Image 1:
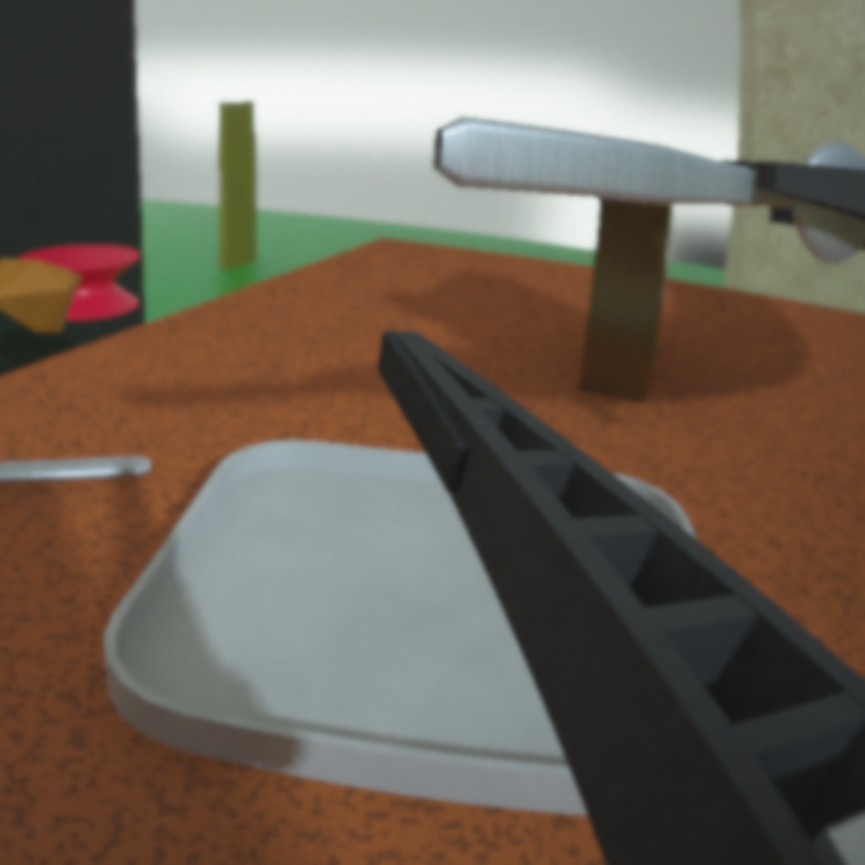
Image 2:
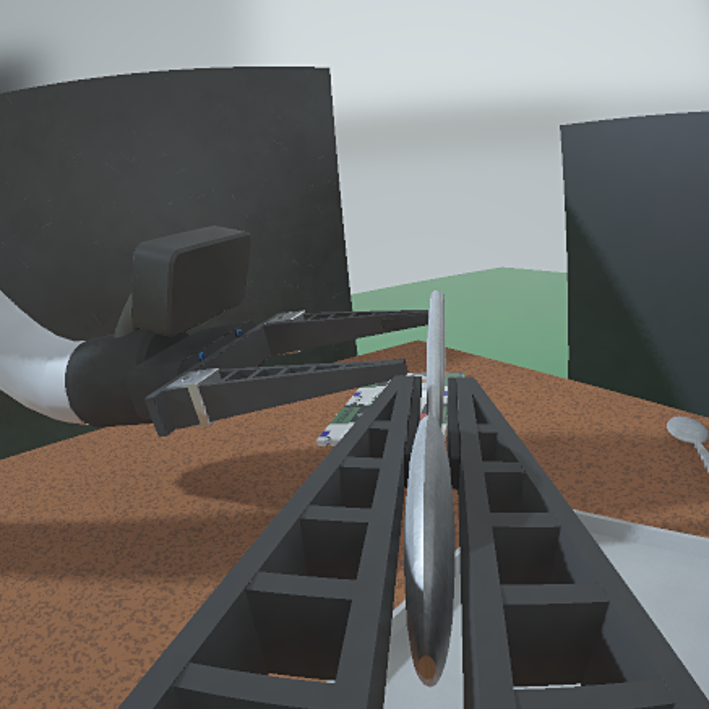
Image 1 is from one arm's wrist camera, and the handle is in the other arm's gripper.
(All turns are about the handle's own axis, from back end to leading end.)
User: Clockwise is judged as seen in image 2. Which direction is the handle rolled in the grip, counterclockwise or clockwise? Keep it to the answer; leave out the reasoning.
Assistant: Counterclockwise
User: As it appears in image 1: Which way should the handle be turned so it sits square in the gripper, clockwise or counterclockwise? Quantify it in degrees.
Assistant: 4° counterclockwise
